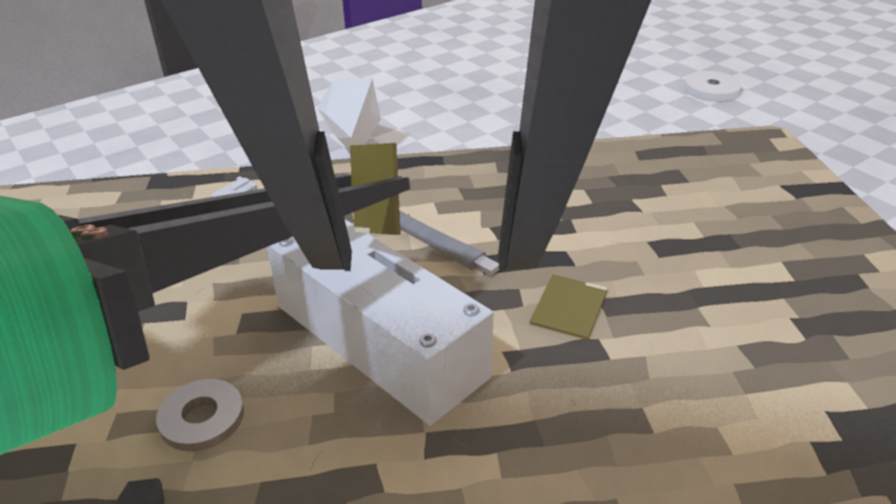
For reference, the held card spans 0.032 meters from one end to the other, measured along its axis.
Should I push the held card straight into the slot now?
Not yet. Swing the held card's top 30 deg closer to the camera, pivoting on its leading end. Shift the held card 5.1 mm right and 2.1 mm closer to the camera. Then push it straight in.

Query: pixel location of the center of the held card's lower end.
(376, 233)

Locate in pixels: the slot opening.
(393, 266)

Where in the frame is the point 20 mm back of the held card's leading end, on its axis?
(374, 177)

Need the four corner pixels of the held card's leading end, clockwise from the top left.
(354, 232), (358, 231), (400, 234), (396, 235)

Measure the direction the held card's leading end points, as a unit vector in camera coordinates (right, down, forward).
[0.04, 0.99, 0.13]

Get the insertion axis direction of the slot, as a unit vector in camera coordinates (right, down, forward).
[0.01, 0.79, 0.61]

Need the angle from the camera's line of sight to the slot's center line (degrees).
52

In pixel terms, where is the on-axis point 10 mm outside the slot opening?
(391, 244)

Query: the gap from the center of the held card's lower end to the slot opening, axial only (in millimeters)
14.0

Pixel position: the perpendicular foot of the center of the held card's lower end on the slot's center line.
(391, 235)

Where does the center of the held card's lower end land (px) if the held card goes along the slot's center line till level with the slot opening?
(379, 263)
